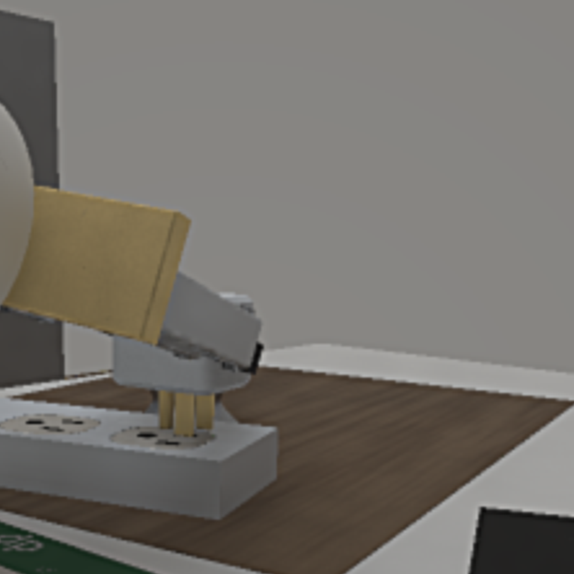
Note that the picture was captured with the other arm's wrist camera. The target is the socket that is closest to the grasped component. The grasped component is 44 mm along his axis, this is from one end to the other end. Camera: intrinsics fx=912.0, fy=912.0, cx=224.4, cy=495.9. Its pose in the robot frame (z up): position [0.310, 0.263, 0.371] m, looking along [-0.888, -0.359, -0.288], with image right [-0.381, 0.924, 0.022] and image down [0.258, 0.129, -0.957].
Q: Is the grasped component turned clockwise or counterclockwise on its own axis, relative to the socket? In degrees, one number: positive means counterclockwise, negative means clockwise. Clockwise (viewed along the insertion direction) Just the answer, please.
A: -7
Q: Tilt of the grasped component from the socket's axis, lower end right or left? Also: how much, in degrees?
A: 0°
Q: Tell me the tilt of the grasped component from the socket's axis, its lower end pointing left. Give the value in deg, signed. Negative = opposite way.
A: 0
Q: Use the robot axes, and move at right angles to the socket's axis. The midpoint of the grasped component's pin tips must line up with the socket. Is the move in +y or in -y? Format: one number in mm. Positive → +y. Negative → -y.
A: -3.9
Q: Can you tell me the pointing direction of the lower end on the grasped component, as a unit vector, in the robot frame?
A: [0.01, 0.00, -1.00]
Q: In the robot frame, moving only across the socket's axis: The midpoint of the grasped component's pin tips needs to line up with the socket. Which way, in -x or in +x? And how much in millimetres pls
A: 5.3 mm +x
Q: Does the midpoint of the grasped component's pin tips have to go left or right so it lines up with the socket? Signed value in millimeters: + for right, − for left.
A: -5.8
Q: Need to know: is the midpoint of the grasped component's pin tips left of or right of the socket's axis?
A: right
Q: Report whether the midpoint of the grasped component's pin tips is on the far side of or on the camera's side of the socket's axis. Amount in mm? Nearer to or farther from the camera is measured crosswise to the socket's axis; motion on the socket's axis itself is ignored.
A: Unclear from this view: probably between 4.0 mm to the camera's side and 12.0 mm to the far side. A closer look or another angle would help.
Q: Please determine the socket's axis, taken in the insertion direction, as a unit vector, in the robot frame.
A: [0.00, 0.00, -1.00]
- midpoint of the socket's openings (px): (163, 437)
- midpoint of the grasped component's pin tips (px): (180, 430)
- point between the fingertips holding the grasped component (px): (191, 342)
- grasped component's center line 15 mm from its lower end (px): (181, 385)
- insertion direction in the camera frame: [-0.02, 0.96, 0.29]
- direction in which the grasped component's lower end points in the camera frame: [-0.03, 0.96, 0.28]
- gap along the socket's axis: 1.6 mm
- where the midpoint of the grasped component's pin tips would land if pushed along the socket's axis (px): (180, 435)
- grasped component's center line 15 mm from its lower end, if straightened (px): (181, 385)
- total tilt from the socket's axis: 1°
